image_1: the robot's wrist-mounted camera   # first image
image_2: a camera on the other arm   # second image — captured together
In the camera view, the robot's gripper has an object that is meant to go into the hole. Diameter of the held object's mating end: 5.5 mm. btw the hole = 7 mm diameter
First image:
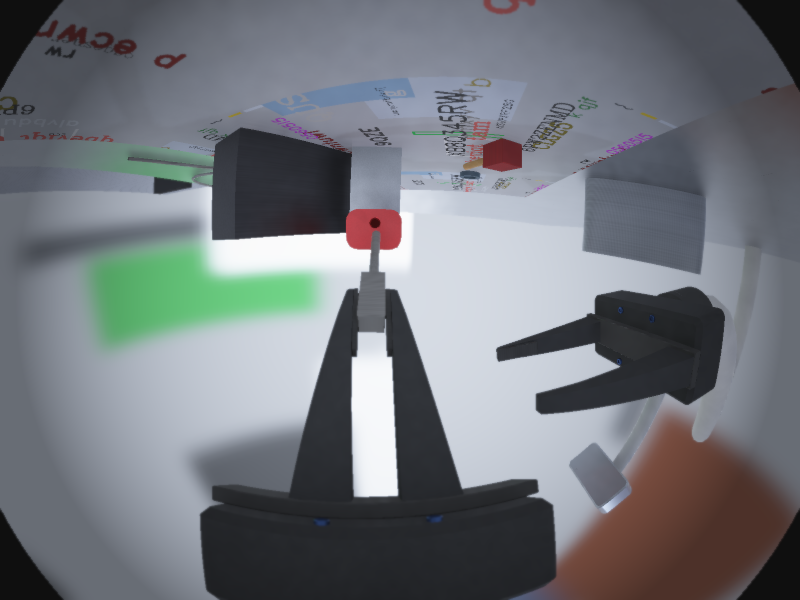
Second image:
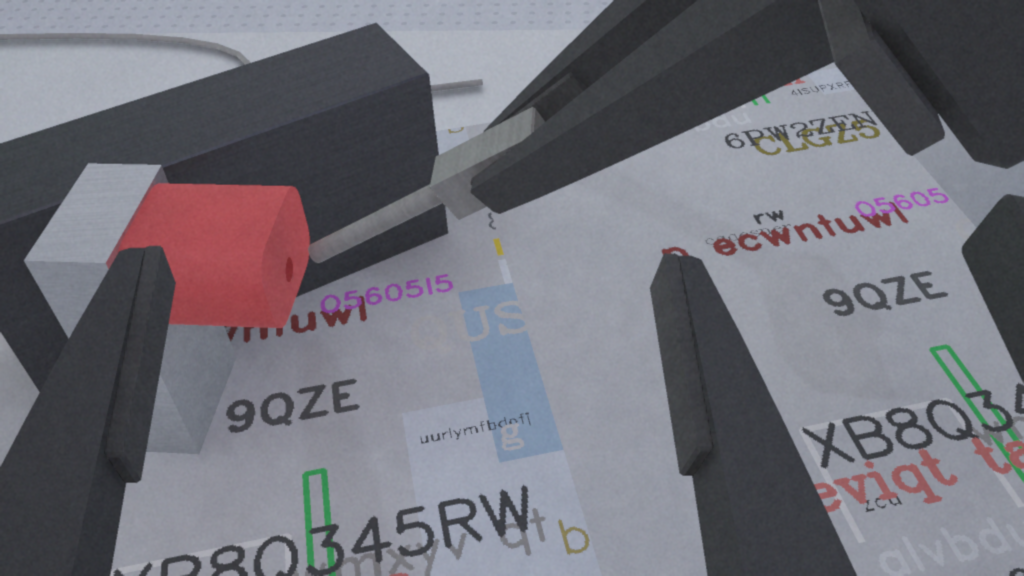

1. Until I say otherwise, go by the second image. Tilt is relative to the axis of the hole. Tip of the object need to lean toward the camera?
Yes
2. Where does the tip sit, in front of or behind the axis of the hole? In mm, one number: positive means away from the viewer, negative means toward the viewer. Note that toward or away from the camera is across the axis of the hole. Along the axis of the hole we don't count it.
-5.9
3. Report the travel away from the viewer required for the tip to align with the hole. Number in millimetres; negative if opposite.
5.9
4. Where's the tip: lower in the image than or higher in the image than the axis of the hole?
Higher
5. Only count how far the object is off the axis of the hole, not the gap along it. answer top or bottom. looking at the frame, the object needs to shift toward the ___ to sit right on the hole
bottom
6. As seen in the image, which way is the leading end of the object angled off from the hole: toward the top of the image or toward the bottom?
bottom
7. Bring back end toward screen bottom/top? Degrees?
Toward screen bottom, 23°
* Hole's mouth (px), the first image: [375, 222]
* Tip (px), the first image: [376, 234]
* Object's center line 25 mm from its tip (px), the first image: [374, 258]
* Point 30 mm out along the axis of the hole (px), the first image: [374, 221]
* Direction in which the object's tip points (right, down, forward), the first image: [-0.03, -0.72, 0.70]
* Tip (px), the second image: [315, 253]
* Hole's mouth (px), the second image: [290, 269]
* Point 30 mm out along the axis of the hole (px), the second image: [397, 272]
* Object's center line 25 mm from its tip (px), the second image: [387, 217]
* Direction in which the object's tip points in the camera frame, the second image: [-0.83, 0.35, 0.42]
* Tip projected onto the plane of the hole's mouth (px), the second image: [283, 252]
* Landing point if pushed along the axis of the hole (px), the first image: [376, 233]
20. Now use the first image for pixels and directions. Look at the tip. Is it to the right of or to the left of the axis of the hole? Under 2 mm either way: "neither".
neither
